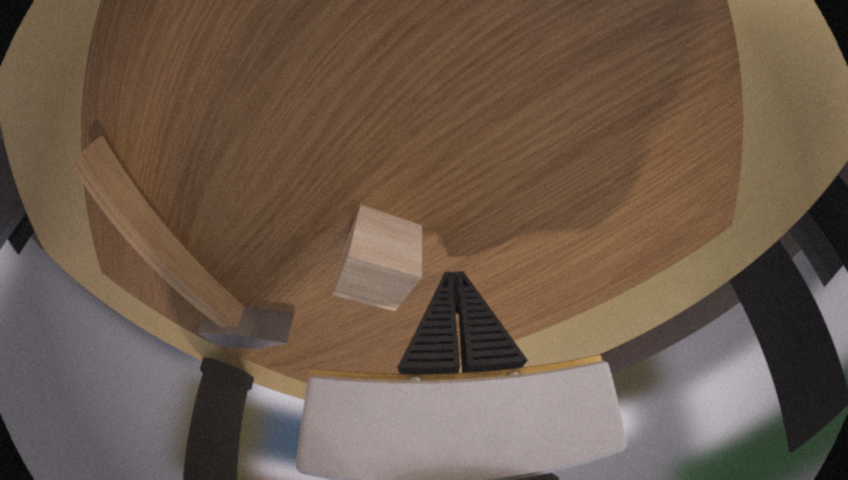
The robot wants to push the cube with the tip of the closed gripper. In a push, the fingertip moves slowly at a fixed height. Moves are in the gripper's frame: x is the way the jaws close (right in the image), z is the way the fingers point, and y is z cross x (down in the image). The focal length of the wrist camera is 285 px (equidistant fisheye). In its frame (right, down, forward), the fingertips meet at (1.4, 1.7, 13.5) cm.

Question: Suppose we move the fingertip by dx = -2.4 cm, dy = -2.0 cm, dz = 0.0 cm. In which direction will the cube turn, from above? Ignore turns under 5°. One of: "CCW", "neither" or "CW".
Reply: CCW
